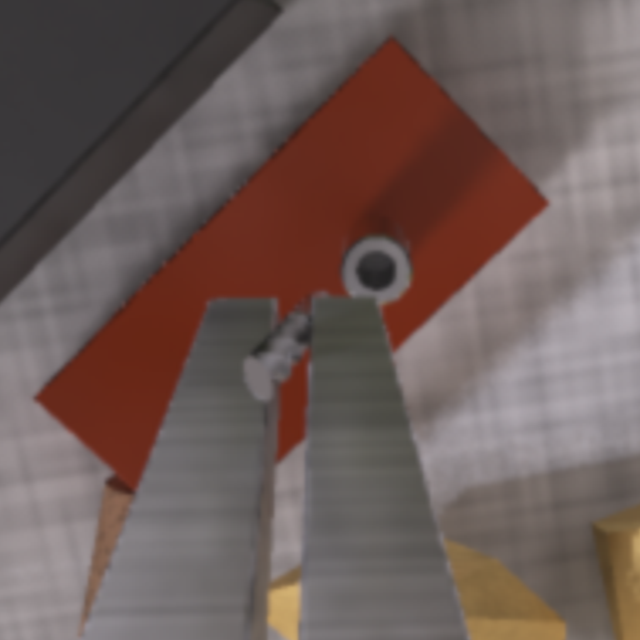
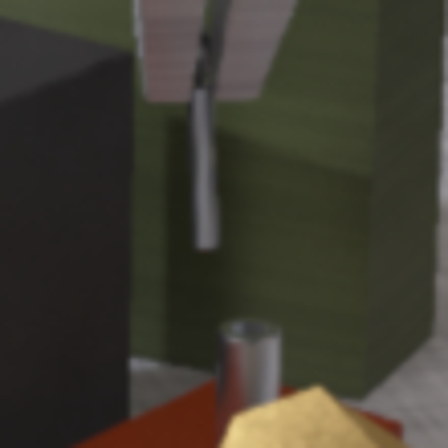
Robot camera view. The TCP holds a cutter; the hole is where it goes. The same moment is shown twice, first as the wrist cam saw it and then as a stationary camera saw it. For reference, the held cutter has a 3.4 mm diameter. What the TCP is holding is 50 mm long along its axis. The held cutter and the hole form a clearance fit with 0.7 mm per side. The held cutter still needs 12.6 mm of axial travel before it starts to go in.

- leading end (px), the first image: (318, 305)
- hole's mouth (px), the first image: (376, 270)
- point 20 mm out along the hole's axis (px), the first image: (378, 305)
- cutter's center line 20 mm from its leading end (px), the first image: (300, 327)
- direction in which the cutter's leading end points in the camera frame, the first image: [0.01, -0.15, 0.99]
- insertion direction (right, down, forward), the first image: [-0.04, -0.25, 0.97]
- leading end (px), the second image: (206, 247)
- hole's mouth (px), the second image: (249, 328)
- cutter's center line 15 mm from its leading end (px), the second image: (201, 138)
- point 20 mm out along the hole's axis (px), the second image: (252, 189)
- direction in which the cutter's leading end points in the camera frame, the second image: [0.05, 0.96, 0.27]
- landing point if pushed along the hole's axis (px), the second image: (204, 334)
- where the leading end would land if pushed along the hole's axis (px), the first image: (322, 284)
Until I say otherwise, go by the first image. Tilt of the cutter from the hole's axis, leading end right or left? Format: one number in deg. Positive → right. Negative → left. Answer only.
2.6
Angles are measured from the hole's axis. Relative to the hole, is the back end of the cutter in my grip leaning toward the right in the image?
No
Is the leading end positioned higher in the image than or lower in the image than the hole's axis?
lower
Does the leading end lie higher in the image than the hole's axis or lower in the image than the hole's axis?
lower
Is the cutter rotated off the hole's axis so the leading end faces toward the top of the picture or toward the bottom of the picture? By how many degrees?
6.0° down
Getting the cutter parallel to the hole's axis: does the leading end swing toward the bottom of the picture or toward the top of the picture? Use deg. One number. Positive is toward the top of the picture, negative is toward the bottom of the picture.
6.0
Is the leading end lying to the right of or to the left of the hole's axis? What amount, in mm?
6.4 mm left
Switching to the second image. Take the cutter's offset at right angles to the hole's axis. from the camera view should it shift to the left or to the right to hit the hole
to the right
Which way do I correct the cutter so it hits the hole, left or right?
right
